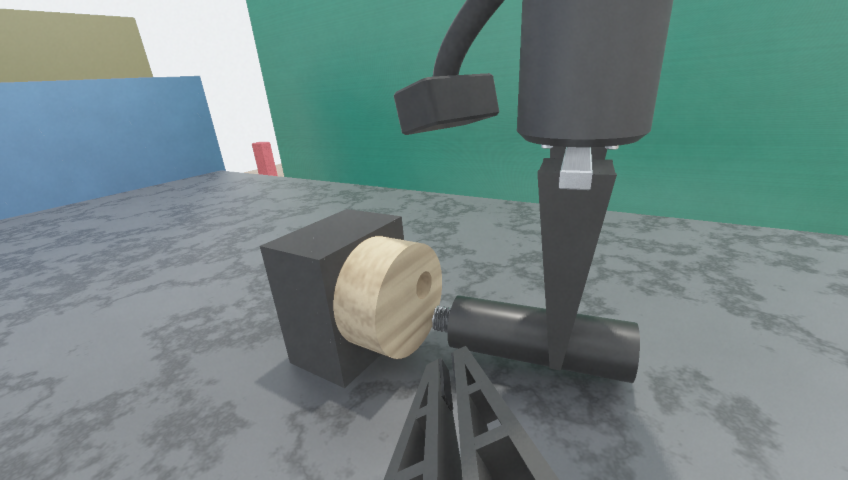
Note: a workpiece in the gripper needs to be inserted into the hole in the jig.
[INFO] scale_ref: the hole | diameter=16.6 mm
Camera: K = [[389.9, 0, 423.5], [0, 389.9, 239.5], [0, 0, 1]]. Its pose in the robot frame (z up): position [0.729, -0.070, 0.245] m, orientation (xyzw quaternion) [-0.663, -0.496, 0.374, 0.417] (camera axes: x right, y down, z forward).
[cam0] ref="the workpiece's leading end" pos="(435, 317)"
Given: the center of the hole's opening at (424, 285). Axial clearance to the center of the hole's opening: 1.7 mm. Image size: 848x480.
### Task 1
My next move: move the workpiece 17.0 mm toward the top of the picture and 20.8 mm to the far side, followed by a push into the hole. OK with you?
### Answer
No. That move goes the wrong way. Swing the workpiece's rear end 5.1° toward the bottom of the picture and 10.9° to the near side, pivoting on its tip. Move the workpiece 17.0 mm toward the top of the picture and 20.8 mm to the near side. Then slide it straight in.
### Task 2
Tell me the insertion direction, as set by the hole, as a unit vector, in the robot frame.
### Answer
[-0.72, -0.70, 0.00]
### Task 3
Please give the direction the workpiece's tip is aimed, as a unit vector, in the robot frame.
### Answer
[-0.56, -0.83, 0.04]
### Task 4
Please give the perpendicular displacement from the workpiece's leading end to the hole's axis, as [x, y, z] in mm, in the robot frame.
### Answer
[4.8, -4.9, 26.0]
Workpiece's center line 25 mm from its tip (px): (475, 324)
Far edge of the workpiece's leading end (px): (439, 318)
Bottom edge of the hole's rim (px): (420, 299)
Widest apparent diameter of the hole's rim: 28 px
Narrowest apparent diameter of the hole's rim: 14 px
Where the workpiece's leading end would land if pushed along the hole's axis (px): (433, 317)
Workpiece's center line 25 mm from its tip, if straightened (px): (472, 327)
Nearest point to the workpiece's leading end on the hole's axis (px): (426, 285)
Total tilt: 12.1°
